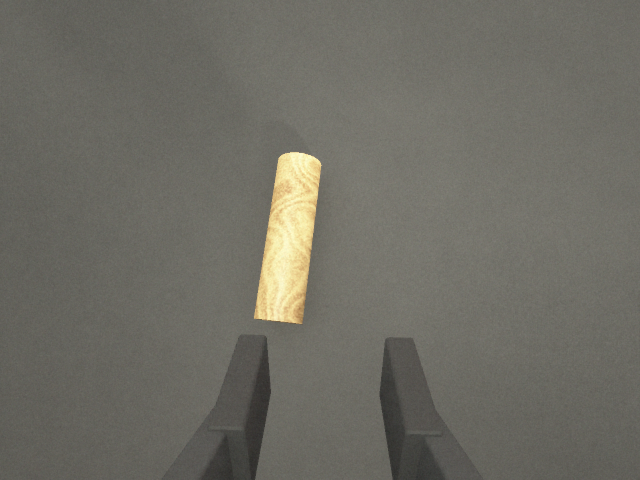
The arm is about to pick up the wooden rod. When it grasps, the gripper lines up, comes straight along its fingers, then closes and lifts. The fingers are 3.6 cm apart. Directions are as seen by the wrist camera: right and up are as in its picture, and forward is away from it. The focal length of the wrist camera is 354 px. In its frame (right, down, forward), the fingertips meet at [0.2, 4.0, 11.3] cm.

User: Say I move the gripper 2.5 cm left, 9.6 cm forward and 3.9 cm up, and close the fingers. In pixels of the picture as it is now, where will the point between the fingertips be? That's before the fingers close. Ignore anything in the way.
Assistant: [280, 241]

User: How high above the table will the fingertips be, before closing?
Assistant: 3.4 cm

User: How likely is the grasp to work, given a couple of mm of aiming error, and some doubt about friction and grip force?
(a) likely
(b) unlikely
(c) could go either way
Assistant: b
